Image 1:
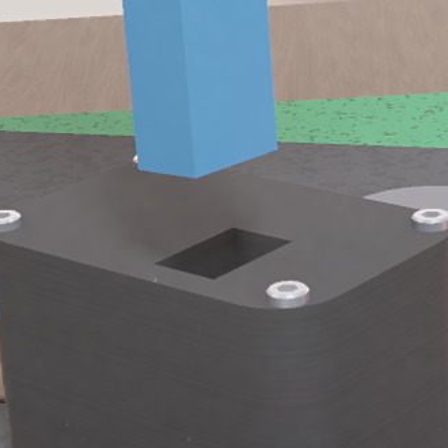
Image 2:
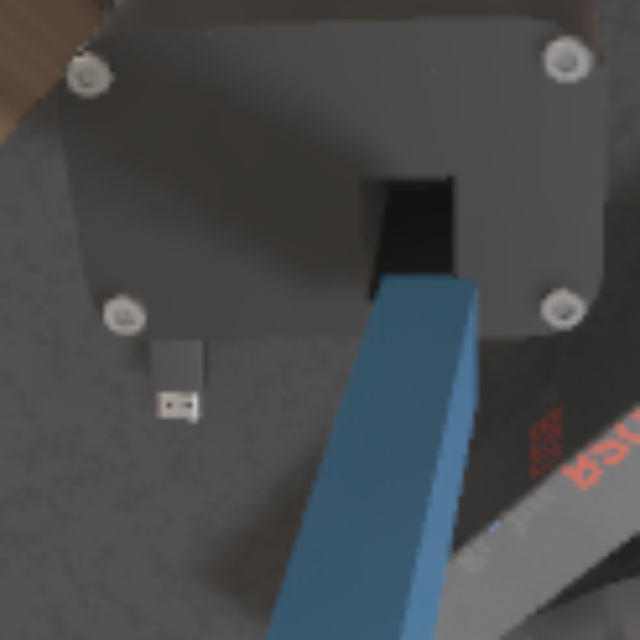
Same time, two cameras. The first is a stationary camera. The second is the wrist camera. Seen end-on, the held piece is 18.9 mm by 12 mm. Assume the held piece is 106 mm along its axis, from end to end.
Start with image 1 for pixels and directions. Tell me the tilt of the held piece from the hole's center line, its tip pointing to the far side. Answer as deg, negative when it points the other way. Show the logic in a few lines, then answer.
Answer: If it were straight, the held piece would be seen about 72° from end-on
It's seen about 76° from end-on
Its tail end leans 76 - 72 = 4° to the far side, so its tip points to the near side
Answer: -4
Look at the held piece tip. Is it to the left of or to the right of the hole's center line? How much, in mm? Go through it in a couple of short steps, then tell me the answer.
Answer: Tip at [208, 159], hole at [223, 252]
Gap along the axis ≈ 18.3 mm
Pushed straight in, it lands at [216, 269]
Its miss has a component of 8.8 px left
Scale that way ≈ 6.22 px/mm
Offset = 8.8 / 6.22 = 1.4 mm
Answer: 1.4 mm left
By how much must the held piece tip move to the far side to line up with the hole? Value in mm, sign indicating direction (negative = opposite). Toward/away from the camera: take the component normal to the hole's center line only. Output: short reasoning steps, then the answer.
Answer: Image 1: tip at [208, 159], hole at [223, 252]
Image 2: tip at [431, 340], hole at [409, 240]
Let g be the gap along the axis, d the offset away from image 1's camera, and s the offset to the right in image 1
s ≈ -1.4 mm
In image 1 it looks 14.5 mm out along the axis: 0.94 g + 0.35 d = 14.5
In image 2 it looks 4.9 mm across the axis (right is positive): -0.79 d + 0.61 s = 4.9
Solving: g = 18.1 mm, d = -7.3 mm
Answer: 7.3
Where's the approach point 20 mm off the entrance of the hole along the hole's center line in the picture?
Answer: [215, 134]
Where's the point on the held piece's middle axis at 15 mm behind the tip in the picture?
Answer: [200, 63]
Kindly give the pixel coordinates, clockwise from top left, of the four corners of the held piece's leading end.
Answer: [138, 169], [220, 142], [277, 149], [195, 178]
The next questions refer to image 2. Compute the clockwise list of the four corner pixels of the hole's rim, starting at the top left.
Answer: [359, 177], [454, 176], [457, 301], [366, 302]
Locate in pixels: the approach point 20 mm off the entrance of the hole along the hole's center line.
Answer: [399, 304]
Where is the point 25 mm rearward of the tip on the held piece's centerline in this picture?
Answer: [408, 432]
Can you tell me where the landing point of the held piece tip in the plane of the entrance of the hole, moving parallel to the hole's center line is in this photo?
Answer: [438, 280]
